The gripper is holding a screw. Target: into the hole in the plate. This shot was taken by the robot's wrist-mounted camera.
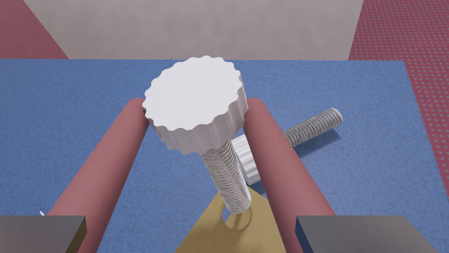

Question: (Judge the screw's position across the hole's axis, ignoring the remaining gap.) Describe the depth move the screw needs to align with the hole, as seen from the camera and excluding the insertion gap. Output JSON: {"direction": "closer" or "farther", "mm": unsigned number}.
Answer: {"direction": "closer", "mm": 3.9}
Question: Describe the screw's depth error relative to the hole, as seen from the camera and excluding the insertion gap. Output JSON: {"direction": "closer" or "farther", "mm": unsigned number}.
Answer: {"direction": "farther", "mm": 3.9}
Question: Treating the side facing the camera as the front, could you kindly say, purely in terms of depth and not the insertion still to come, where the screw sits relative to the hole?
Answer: Behind it
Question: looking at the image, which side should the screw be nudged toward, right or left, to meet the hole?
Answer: left
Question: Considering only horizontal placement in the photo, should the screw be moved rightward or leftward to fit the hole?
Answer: It should be moved leftward.
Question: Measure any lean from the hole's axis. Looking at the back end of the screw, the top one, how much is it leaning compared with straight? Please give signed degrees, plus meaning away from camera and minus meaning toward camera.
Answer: +7°
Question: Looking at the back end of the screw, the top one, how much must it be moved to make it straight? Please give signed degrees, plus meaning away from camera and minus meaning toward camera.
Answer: -7°
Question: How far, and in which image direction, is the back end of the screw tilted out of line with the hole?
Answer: 2° to the left
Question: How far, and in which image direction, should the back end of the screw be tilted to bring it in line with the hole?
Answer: 2° to the right
